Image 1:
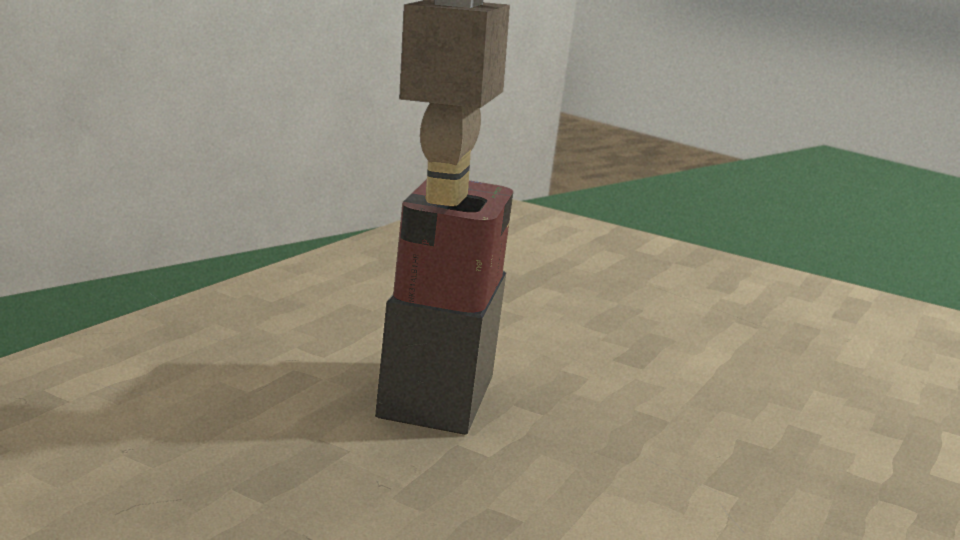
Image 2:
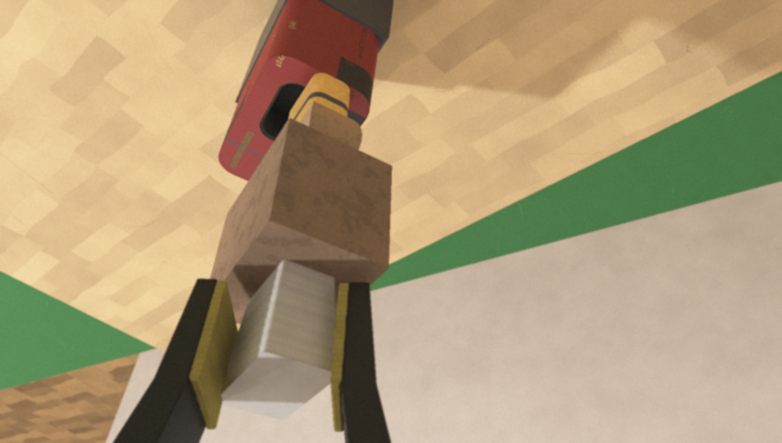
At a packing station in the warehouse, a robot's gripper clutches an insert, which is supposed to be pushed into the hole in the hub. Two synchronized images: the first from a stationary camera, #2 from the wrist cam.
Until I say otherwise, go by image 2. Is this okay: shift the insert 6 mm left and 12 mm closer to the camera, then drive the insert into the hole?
Not yet. That move goes the wrong way. Tilt the insert's back end 3 degrees left, pivoting on its tip. Shift the insert 6 mm left and 12 mm farther from the camera. Then guide it straight in.

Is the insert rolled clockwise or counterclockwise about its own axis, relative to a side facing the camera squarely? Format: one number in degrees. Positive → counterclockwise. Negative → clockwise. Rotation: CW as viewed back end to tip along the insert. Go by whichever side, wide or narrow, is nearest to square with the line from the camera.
-20

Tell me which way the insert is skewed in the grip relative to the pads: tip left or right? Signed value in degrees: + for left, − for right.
-1

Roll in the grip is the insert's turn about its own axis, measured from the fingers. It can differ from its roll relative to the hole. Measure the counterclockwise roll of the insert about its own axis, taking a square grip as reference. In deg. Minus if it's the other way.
-31
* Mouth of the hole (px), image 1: [462, 202]
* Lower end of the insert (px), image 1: [446, 198]
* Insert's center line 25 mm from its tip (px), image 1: [451, 125]
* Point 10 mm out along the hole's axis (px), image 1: [465, 174]
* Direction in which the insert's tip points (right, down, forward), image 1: [-0.07, 0.95, 0.30]
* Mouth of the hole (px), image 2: [293, 117]
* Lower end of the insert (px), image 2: [319, 101]
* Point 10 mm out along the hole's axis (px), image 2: [287, 139]
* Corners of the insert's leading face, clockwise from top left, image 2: [317, 69], [352, 87], [321, 130], [288, 114]
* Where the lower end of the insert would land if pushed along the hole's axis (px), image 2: [321, 92]
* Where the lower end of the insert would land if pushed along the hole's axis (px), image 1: [445, 209]

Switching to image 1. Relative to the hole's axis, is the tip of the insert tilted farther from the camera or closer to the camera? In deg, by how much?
1 degree closer

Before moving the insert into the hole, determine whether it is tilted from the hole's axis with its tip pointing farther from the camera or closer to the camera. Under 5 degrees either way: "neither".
neither
